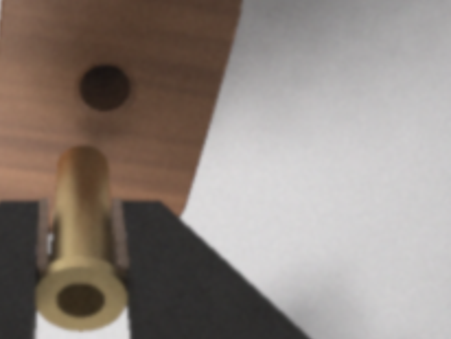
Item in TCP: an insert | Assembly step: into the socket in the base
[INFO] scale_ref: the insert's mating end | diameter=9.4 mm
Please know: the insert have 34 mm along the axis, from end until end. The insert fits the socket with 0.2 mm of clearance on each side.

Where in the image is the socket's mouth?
(105, 90)
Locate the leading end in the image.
(82, 167)
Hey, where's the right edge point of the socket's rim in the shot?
(131, 88)
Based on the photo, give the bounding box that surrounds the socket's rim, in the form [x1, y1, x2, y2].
[79, 66, 131, 114]
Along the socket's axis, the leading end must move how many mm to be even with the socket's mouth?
11.0 mm
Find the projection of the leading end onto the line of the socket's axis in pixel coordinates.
(109, 116)
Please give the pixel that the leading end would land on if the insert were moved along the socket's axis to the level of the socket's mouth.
(81, 138)
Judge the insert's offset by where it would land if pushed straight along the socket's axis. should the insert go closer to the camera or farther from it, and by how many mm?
closer to the camera, 9.7 mm
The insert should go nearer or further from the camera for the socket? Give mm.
Nearer, 9.7 mm.
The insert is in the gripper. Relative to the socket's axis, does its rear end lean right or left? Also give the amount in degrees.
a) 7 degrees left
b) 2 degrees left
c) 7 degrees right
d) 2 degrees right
b
